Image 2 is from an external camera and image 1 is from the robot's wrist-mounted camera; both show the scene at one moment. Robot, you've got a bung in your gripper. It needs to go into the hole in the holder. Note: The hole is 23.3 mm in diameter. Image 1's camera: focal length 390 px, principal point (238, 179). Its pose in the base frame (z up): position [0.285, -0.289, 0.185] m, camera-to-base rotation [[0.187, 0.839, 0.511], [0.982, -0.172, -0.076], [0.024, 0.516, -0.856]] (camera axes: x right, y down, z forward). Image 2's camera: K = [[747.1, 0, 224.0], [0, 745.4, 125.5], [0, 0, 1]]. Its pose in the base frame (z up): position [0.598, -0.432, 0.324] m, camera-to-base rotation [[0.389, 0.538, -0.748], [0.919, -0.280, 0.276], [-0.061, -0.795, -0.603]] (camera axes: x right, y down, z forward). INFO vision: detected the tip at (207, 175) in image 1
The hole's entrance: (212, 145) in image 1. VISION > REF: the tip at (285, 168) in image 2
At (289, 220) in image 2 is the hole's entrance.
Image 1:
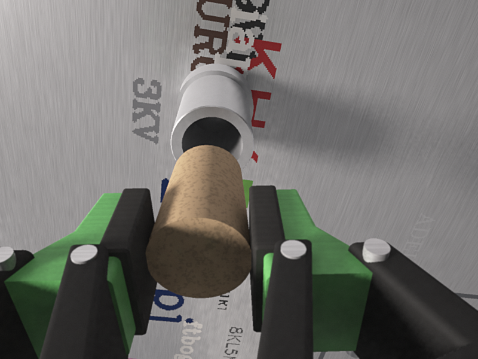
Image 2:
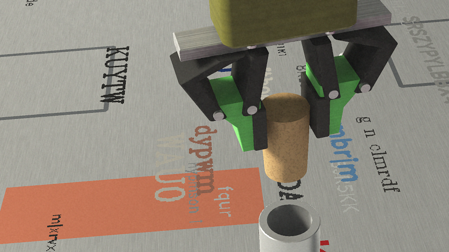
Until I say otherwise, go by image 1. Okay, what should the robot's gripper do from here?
Move the bung 0.7 mm right and 4.7 mm to the far side. Then slide it straight in.
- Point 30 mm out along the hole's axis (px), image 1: (209, 187)
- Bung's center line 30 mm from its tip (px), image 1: (201, 238)
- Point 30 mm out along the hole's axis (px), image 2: (288, 176)
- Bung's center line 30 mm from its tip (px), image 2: (284, 120)
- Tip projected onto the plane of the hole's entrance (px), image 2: (286, 213)
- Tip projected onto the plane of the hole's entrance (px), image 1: (211, 134)

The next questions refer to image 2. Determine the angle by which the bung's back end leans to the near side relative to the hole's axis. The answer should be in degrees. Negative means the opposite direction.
0
